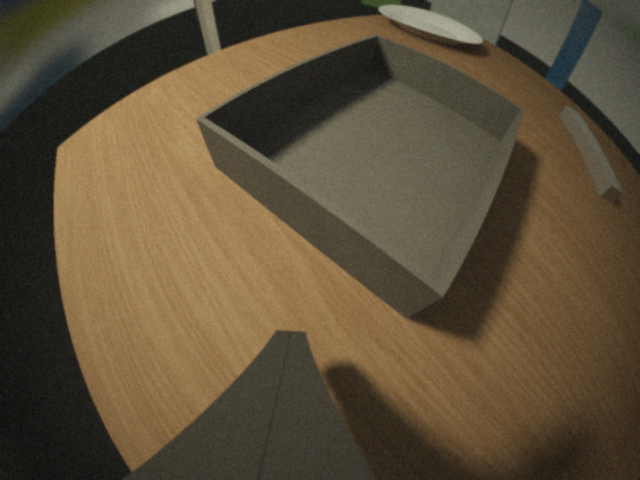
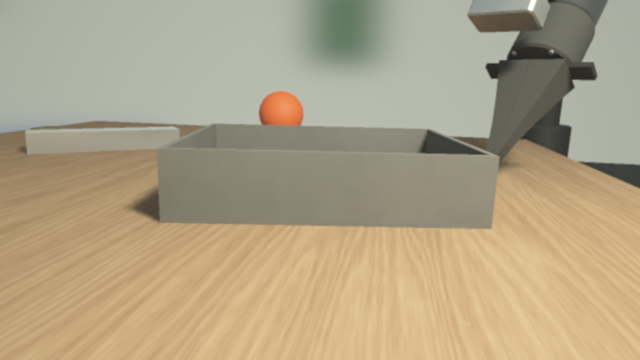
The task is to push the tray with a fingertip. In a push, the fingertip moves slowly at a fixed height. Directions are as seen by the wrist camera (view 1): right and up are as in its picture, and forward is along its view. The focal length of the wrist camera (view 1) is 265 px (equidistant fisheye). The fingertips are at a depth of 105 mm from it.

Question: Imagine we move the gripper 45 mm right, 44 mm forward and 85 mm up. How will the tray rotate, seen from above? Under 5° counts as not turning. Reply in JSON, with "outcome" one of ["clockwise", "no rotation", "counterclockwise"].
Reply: {"outcome": "no rotation"}

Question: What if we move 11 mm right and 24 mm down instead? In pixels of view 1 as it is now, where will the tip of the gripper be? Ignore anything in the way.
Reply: (318, 387)

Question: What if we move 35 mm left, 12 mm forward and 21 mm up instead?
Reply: (219, 283)

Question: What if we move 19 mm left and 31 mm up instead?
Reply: (244, 266)

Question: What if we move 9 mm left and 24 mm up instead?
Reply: (268, 281)

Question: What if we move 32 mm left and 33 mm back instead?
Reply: (185, 367)
